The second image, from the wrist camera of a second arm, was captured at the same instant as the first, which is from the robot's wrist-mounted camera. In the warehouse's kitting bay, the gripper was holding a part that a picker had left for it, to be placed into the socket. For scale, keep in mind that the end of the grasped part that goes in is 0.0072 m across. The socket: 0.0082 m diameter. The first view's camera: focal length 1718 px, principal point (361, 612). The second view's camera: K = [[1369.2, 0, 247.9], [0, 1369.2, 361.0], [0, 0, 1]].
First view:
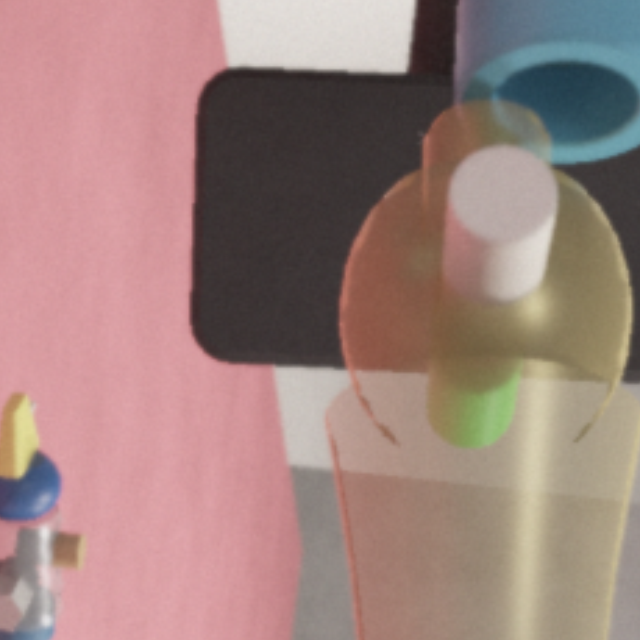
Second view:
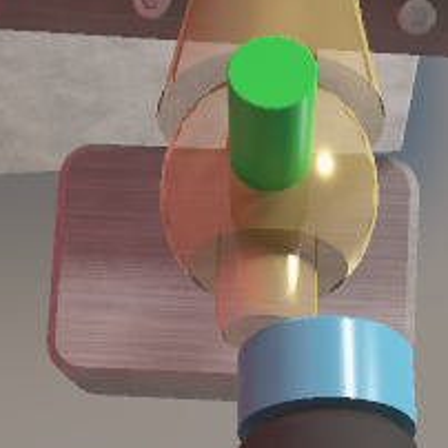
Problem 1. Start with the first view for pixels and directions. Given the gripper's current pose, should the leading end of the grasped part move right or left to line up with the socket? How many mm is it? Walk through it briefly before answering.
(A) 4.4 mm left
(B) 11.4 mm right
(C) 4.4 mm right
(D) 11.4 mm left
Leading end at (486, 130), socket at (565, 105)
Gap along the axis ≈ 0.2 mm
Pushed straight in, it lands at (487, 126)
Its miss has a component of 77.7 px left
Scale that way ≈ 17.72 px/mm
Offset = 77.7 / 17.72 = 4.4 mm
=> C

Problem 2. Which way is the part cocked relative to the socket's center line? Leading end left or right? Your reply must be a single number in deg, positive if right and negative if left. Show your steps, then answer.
Leading end at (486, 130)
20 mm back along its center line: (483, 456)
If it were straight, that would be at (474, 454)
The difference has a component of 9.3 px right
At about 18.55 px/mm, that's 9.3 / 18.55 = 0.5 mm
Its rear end leans asin(0.5 / 20) = 1° that way, so its leading end points left
=> -1

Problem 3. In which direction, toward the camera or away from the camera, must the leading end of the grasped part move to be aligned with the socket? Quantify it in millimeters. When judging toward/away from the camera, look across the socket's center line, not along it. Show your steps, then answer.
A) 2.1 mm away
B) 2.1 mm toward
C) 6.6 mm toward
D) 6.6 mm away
Leading end at (486, 130), socket at (565, 105)
Gap along the axis ≈ 0.2 mm
Pushed straight in, it lands at (487, 126)
Its miss has a component of 21.3 px away from the camera
Scale that way ≈ 10.05 px/mm
Offset = 21.3 / 10.05 = 2.1 mm
=> B
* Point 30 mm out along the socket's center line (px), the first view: (553, 618)
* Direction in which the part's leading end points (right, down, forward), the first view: [0.03, -0.96, 0.28]
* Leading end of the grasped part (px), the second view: (265, 334)
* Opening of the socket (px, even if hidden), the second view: (324, 352)
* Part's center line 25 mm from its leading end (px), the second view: (272, 46)
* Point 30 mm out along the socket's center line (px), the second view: (315, 20)
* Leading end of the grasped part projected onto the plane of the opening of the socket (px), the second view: (265, 337)

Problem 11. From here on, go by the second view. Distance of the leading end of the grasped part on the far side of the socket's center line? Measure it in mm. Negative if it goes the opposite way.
-2.6

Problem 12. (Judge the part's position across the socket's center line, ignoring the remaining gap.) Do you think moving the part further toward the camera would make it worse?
Yes

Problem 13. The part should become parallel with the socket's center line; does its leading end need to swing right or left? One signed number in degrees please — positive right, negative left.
2

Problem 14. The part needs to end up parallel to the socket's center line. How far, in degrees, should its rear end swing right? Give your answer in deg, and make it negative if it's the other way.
-2
